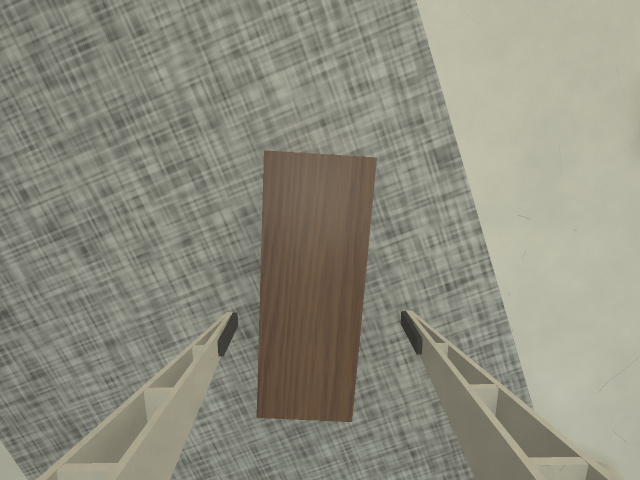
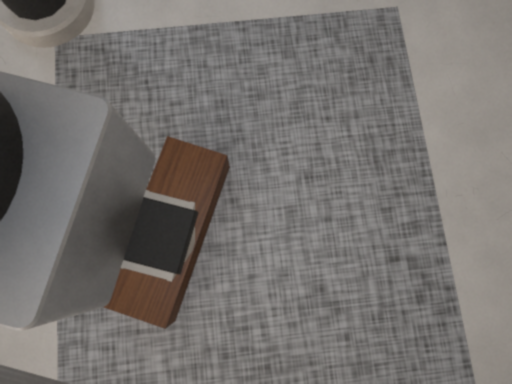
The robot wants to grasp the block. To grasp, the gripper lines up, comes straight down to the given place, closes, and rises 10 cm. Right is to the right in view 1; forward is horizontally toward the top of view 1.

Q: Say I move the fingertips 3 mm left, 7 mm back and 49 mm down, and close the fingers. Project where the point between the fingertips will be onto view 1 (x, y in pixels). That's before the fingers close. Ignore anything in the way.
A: (312, 290)

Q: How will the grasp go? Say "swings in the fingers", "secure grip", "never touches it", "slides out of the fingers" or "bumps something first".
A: secure grip

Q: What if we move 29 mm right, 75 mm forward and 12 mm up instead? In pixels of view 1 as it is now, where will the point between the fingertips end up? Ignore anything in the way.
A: (416, 100)

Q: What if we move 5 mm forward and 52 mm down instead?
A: (318, 265)

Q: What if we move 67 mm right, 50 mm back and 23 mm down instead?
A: (461, 394)

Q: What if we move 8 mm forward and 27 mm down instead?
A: (318, 274)

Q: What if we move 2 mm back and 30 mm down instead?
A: (318, 294)

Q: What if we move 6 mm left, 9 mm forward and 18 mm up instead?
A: (301, 317)

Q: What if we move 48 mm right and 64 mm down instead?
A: (405, 267)
